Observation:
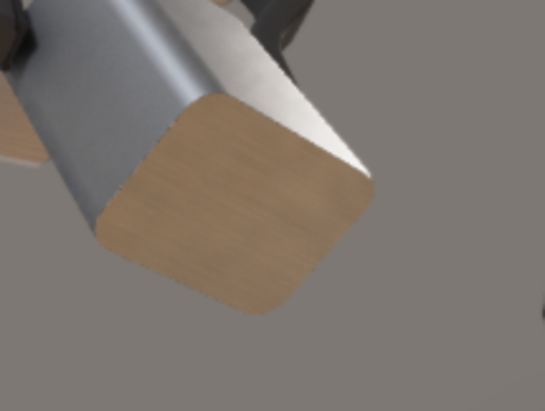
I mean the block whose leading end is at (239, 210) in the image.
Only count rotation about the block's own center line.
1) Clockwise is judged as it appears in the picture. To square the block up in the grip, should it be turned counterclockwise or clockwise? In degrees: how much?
17° counterclockwise

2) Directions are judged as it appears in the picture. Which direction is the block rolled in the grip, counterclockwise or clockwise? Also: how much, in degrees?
17° clockwise

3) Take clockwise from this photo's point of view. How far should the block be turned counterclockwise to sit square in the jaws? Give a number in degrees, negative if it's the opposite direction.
+17

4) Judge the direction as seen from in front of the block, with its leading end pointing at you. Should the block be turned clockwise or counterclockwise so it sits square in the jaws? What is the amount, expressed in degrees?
17° counterclockwise

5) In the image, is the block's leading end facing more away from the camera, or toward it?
toward
